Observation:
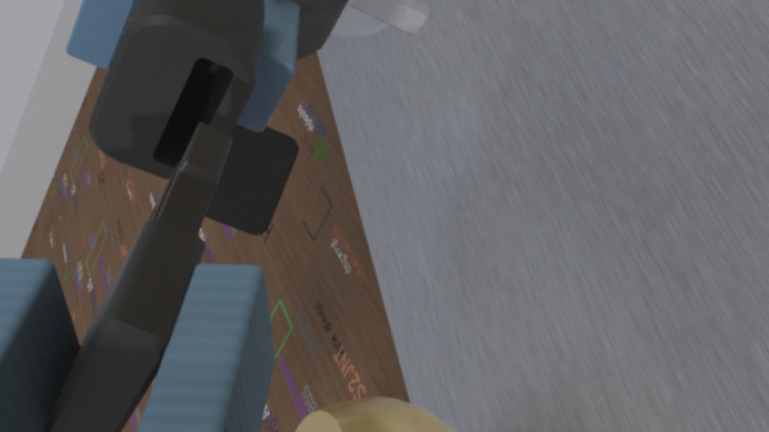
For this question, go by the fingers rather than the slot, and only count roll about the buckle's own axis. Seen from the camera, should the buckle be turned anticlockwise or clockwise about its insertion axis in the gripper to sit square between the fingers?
Anticlockwise
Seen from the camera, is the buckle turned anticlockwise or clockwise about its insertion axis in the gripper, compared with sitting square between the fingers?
Clockwise
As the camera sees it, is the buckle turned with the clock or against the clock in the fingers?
with
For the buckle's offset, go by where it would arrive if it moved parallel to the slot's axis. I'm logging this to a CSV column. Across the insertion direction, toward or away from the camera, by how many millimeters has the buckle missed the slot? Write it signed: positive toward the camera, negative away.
4.1
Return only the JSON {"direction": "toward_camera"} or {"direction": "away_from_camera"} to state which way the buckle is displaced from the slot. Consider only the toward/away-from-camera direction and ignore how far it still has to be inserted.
{"direction": "toward_camera"}
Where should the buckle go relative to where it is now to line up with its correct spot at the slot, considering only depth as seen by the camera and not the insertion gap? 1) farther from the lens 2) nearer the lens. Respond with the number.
1
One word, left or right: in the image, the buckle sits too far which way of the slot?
right
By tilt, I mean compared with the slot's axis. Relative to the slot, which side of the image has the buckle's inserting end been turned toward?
Right
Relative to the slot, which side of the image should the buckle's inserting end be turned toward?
Left
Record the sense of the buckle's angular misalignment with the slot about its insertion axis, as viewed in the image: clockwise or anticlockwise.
clockwise
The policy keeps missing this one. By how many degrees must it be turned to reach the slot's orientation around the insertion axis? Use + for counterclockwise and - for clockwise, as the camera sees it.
2°
